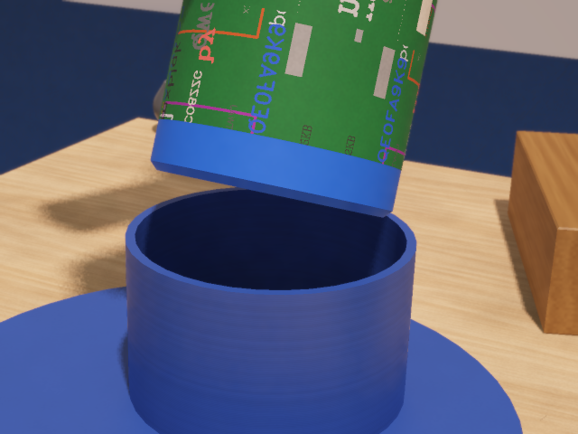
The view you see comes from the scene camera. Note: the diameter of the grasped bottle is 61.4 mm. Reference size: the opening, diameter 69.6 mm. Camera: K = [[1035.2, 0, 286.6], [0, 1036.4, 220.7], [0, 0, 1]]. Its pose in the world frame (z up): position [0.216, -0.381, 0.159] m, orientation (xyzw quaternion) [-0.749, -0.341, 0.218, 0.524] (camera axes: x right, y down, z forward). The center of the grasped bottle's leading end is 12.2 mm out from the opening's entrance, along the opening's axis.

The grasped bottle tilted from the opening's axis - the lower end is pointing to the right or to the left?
left

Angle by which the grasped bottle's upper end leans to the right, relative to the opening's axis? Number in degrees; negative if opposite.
+10

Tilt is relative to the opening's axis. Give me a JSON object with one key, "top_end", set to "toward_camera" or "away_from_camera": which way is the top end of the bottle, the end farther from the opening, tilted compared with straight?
{"top_end": "away_from_camera"}

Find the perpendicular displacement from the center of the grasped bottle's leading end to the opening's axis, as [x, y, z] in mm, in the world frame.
[-2.5, 3.1, 0.0]

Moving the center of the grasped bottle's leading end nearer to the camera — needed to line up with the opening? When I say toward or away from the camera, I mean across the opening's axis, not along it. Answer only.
no

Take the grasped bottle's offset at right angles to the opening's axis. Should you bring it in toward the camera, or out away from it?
Out away from it

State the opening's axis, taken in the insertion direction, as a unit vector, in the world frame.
[0.00, 0.00, -1.00]

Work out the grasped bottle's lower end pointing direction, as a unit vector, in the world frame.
[0.12, -0.35, -0.93]

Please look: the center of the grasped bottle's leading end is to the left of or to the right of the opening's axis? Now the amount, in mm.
0.6 mm left

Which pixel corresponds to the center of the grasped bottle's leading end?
x=270, y=193

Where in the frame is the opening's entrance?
x=271, y=233

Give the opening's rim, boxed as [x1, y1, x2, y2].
[135, 189, 406, 289]

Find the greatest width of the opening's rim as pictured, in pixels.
271

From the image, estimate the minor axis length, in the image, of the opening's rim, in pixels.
101

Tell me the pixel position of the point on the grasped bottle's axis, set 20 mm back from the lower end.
x=286, y=115

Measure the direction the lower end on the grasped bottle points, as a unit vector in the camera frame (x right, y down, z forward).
[-0.21, 0.98, 0.02]

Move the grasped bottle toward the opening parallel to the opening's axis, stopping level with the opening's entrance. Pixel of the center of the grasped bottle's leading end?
x=268, y=239

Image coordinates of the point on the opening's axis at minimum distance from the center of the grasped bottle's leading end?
x=272, y=188
